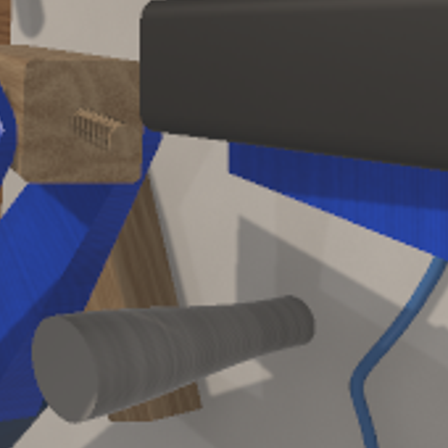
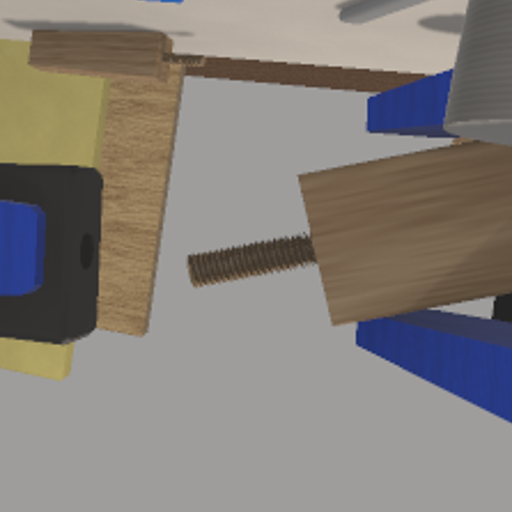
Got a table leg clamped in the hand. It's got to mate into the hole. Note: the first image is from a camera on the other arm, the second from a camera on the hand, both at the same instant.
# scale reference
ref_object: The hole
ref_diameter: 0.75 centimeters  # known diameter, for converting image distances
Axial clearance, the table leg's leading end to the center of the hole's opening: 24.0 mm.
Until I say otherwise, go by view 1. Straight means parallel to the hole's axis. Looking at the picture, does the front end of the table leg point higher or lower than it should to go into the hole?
lower
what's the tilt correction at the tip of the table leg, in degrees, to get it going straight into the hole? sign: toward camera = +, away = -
-15°
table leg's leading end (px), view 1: [125, 140]
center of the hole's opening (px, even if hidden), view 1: [238, 62]
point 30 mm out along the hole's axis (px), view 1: [110, 59]
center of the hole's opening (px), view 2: [87, 250]
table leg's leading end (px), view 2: [191, 271]
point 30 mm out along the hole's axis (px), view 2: [242, 261]
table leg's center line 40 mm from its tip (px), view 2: [449, 222]
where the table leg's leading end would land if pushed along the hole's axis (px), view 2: [60, 261]
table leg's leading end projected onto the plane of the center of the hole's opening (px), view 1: [231, 157]
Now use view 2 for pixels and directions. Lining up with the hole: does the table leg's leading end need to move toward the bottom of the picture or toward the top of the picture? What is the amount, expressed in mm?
up, 2 mm
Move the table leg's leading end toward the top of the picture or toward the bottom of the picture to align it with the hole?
up
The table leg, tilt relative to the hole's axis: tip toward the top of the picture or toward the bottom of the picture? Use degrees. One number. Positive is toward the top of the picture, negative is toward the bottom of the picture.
-15
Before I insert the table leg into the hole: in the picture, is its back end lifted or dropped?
Lifted
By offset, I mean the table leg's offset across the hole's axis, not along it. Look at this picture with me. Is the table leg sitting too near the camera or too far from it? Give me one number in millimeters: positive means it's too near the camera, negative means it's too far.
+13 mm
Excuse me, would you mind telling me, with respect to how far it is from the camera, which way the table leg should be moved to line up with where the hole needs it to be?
Farther from the camera
